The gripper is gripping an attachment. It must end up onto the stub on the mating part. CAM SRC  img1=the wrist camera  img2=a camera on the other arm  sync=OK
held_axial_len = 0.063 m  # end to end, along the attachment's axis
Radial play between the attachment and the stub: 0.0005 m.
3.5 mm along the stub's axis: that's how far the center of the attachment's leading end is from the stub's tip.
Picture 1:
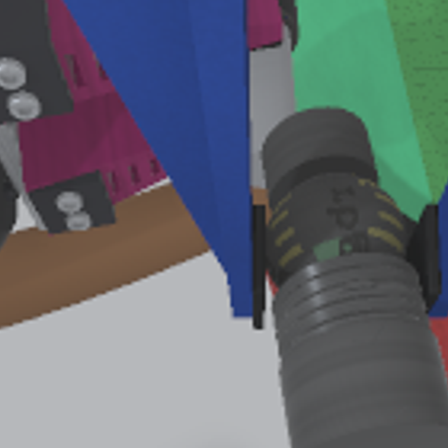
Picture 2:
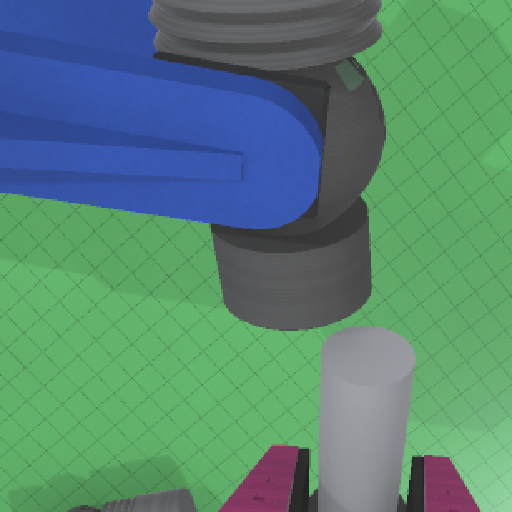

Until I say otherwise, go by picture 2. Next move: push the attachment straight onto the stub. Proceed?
No. Tilt the attachment's back end 6 deg right and 5 deg to the near side, pivoting on its leading end. Shift the attachment 10.0 mm right and 9.0 mm to the near side. Then push it straight on.

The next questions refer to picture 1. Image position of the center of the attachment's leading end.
(314, 148)

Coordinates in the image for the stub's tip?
(269, 169)

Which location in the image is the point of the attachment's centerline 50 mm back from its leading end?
(362, 383)

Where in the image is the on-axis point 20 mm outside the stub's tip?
(275, 256)

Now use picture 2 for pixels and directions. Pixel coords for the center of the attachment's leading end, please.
(298, 290)

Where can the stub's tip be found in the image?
(368, 355)

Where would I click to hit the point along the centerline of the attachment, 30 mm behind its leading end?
(272, 65)

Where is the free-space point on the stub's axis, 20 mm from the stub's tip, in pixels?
(377, 225)

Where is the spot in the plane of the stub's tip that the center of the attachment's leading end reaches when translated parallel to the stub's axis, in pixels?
(298, 311)

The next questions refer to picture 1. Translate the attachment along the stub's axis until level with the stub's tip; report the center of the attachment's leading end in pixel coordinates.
(313, 132)

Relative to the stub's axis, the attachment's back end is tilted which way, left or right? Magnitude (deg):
Right, 5 deg

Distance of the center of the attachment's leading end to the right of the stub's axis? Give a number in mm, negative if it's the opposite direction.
+9.2

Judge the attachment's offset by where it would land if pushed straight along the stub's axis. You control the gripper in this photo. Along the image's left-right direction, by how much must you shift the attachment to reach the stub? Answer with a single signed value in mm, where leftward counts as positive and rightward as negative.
+9.2 mm
